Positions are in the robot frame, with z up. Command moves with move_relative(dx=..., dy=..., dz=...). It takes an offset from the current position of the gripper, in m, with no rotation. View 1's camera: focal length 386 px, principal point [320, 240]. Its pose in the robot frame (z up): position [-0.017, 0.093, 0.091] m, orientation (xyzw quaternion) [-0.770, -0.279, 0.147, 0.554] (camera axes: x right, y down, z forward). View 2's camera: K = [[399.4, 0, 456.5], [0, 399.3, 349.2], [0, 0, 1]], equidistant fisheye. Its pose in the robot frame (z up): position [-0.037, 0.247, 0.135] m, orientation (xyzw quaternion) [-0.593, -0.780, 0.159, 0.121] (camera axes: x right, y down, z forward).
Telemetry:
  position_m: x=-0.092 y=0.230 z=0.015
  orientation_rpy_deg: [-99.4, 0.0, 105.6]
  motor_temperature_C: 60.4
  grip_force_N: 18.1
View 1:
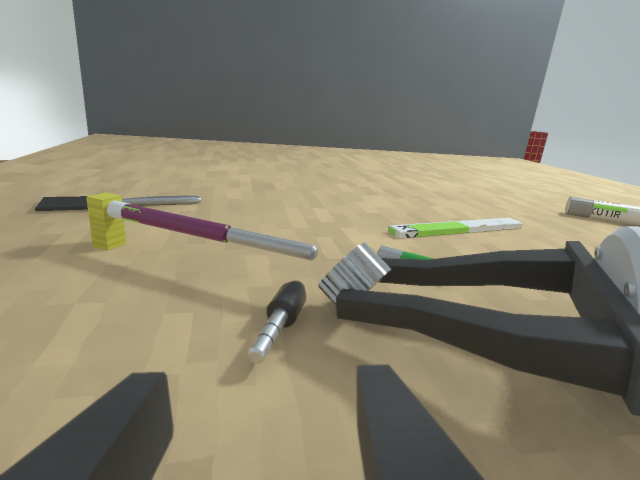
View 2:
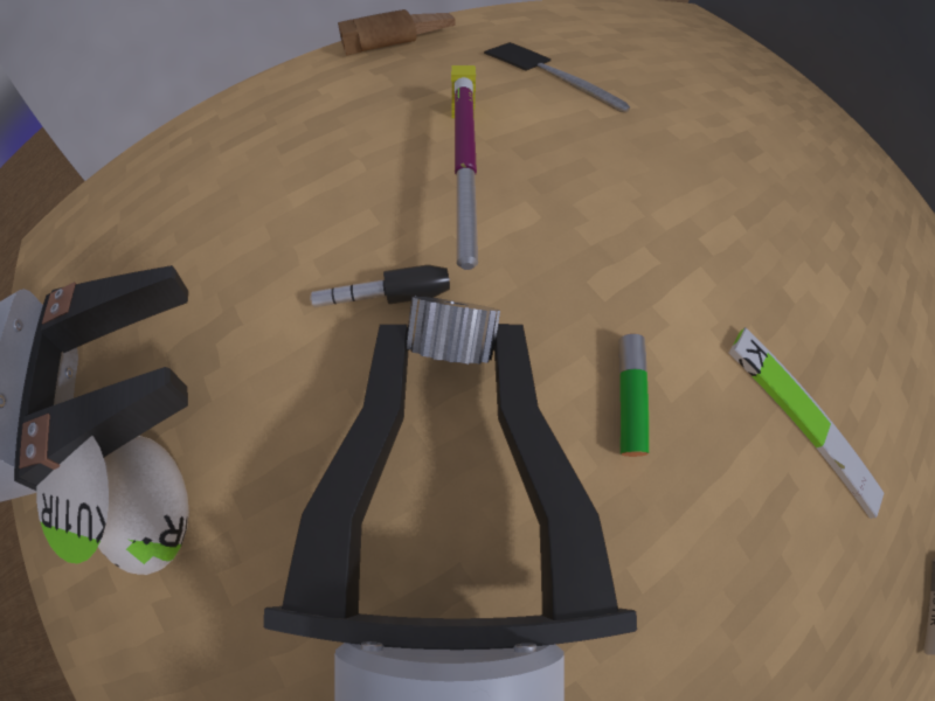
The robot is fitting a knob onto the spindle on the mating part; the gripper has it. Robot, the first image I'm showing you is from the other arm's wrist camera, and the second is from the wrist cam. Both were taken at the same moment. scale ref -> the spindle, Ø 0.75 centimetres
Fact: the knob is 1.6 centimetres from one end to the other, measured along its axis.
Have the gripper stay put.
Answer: move_relative(dx=0.000, dy=0.000, dz=0.000)
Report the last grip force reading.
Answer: 18.1 N
